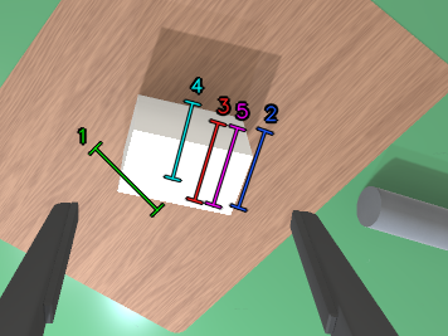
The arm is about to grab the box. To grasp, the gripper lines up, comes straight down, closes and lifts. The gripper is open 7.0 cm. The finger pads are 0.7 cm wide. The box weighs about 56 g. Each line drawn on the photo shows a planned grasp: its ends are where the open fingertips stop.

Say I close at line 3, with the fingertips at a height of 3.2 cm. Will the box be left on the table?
No.
